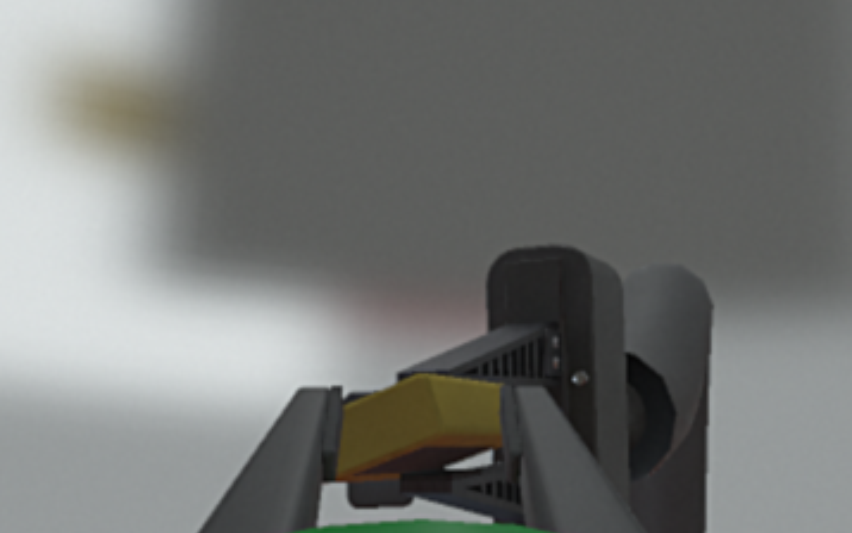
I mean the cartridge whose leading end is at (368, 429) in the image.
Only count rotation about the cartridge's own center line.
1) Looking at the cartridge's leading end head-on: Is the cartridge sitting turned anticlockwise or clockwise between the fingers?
anticlockwise
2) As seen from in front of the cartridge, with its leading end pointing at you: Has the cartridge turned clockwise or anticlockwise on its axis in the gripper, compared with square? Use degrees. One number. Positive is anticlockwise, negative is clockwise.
19
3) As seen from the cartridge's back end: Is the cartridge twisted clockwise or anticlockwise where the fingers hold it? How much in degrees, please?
clockwise, 19°
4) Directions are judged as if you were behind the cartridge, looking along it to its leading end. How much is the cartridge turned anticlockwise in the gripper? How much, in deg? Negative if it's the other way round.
-19
